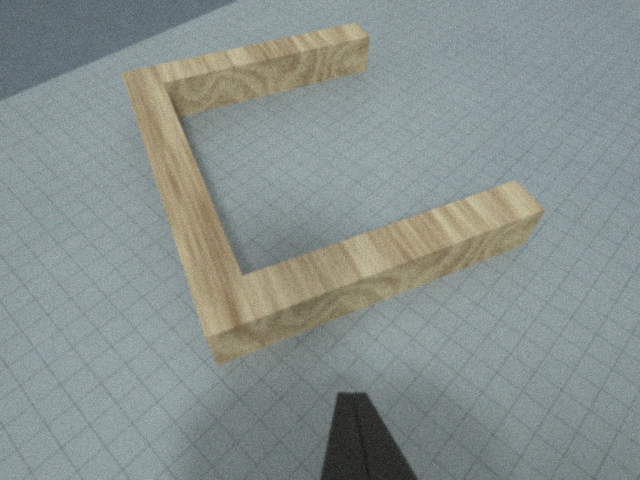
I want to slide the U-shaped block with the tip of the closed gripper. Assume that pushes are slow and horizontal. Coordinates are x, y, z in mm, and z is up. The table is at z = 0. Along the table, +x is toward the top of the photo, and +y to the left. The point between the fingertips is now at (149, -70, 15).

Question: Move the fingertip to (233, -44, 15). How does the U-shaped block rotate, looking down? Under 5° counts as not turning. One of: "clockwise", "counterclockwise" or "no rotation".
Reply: no rotation
